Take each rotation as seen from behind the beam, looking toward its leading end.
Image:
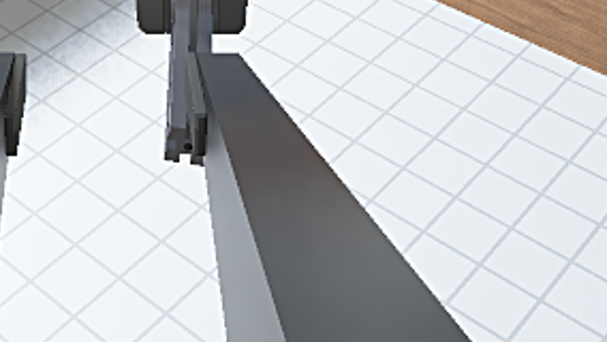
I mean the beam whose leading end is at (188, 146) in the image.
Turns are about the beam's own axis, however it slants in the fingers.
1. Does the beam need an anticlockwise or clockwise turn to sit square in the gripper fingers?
Clockwise
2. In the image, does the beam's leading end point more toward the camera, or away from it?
Toward
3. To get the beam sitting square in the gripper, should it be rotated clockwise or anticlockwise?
Clockwise
